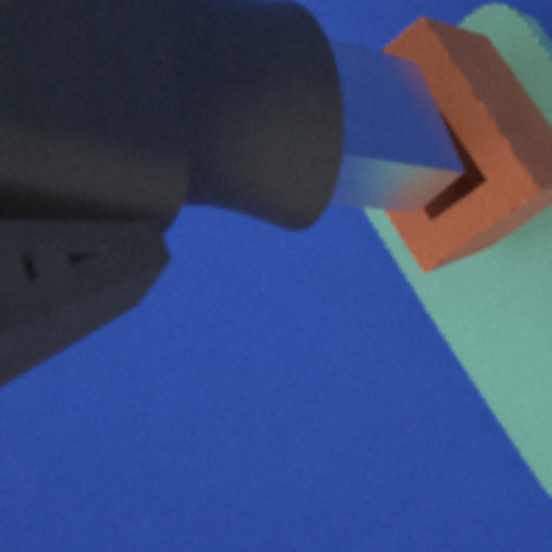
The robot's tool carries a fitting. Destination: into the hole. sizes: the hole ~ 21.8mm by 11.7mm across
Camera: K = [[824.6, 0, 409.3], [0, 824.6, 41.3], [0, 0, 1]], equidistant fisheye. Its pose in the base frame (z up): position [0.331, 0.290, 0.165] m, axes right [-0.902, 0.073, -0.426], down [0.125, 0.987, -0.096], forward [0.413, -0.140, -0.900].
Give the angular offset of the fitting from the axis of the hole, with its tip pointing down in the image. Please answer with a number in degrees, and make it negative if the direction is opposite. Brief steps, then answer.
Tip at (420, 137)
50 mm back along its center line: (116, 73)
If it were straight, that would be at (215, 139)
The difference has a component of 73.0 px up in the image
At about 9.05 px/mm, that's 73.0 / 9.05 = 8.1 mm
Its back end leans asin(8.1 / 50) = 9° that way, so its tip points down in the image
Final answer: 9

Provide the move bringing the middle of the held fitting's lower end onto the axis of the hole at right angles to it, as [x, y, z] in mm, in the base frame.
[2.0, 1.2, 0.0]

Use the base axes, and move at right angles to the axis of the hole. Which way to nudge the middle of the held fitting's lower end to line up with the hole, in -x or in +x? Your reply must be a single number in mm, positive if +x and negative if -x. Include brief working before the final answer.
Move down in the image ≈ 1.3 mm, along [0.05, 1.00, 0.00]
Move away from the camera ≈ 2.0 mm, along [1.00, -0.05, 0.00]
x: 1.3 × 0.05 + 2.0 × 1.0 = 2.1 mm
Final answer: 2.1

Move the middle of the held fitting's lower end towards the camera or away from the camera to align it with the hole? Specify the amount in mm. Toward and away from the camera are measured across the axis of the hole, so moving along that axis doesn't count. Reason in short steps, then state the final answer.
Tip at (420, 137), hole at (422, 145)
Gap along the axis ≈ 4.9 mm
Pushed straight in, it lands at (433, 136)
Its miss has a component of 11.3 px towards the camera
Scale that way ≈ 5.71 px/mm
Offset = 11.3 / 5.71 = 2.0 mm
Final answer: away, 2.0 mm

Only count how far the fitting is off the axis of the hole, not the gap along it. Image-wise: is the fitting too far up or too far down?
Too far up

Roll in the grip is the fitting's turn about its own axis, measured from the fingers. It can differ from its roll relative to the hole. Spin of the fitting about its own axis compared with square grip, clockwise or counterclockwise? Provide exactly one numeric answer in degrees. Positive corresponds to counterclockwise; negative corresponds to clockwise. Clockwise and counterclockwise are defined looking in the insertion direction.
0

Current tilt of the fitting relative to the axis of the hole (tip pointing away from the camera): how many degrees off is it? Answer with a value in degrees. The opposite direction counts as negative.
-22

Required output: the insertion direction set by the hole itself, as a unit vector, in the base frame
[0.00, 0.00, -1.00]

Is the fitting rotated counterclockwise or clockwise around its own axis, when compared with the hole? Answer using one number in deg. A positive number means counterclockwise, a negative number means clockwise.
-1

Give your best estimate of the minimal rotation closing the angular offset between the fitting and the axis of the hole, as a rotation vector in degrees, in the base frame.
[-11, -22, 0]

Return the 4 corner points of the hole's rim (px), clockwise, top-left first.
(361, 111), (413, 69), (487, 180), (431, 221)

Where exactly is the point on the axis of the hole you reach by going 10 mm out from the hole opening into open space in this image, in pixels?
(394, 146)

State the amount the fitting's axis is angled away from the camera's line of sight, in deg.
48°

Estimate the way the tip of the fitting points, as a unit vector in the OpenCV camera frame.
[0.73, 0.22, 0.64]

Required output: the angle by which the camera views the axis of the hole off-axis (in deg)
24°
